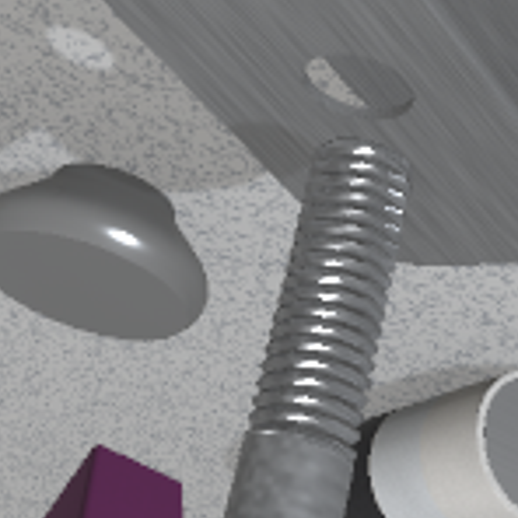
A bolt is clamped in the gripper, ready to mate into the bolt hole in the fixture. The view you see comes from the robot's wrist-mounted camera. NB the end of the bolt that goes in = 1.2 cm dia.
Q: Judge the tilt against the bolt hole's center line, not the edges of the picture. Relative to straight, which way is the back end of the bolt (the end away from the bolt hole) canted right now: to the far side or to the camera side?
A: Far side

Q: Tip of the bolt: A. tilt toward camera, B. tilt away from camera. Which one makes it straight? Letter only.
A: B

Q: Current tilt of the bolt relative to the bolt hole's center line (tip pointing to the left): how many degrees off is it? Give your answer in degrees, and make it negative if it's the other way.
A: 1
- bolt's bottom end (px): [364, 162]
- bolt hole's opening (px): [357, 87]
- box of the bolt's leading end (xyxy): [315, 136, 413, 186]
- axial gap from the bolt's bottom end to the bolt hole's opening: 9 mm
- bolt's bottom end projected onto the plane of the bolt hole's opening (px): [380, 97]
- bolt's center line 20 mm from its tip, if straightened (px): [324, 319]
